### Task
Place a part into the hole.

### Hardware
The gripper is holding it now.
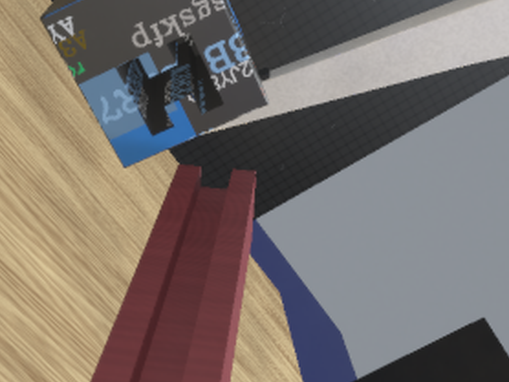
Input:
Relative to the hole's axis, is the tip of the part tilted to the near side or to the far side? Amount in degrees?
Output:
near side, 1 degree
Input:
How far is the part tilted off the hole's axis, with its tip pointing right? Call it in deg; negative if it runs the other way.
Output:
10
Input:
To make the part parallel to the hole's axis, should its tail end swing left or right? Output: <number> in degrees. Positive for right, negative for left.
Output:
10
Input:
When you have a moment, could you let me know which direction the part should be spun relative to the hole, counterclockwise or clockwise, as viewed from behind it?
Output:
Counterclockwise
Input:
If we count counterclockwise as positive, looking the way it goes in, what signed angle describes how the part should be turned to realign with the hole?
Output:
26°
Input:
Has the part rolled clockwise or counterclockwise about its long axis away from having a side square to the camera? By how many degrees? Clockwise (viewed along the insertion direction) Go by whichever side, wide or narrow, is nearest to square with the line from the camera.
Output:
counterclockwise, 11 degrees
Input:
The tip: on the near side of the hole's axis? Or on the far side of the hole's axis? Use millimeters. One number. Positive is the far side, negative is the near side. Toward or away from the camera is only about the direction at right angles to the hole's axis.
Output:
21.9
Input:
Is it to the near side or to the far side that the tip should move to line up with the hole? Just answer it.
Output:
near side
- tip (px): [215, 202]
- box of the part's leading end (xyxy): [177, 165, 255, 237]
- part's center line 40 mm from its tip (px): [176, 349]
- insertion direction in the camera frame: [-0.02, -0.37, 0.93]
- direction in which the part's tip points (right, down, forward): [0.16, -0.40, 0.90]
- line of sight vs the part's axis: 30 degrees
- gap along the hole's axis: 3.0 mm
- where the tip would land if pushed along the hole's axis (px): [214, 194]
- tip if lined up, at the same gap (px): [170, 91]
